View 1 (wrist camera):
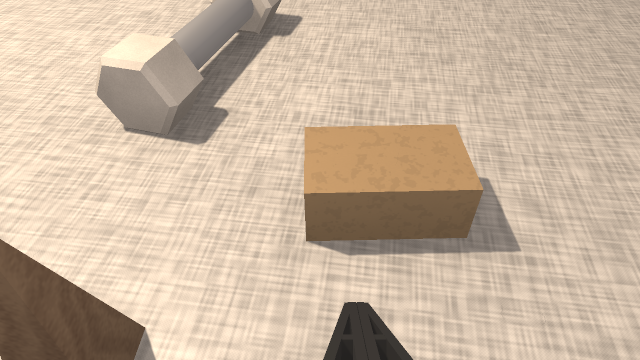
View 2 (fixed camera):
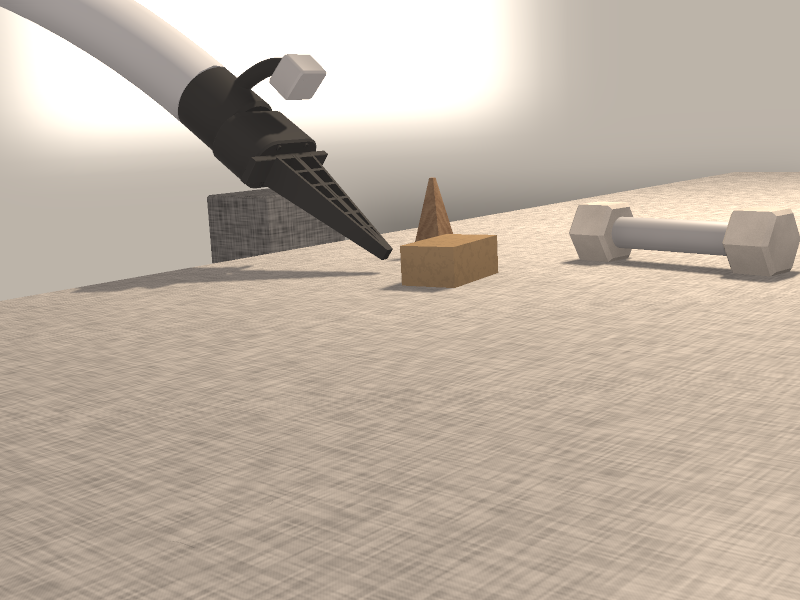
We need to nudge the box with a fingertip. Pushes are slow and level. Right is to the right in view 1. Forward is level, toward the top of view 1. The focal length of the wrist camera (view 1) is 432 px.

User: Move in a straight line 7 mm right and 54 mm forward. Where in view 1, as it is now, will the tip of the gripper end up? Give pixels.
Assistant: [364, 199]

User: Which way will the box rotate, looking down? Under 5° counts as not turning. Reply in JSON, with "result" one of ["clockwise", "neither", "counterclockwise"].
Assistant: {"result": "clockwise"}

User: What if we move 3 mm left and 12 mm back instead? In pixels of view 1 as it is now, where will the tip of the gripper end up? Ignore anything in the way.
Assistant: [350, 351]
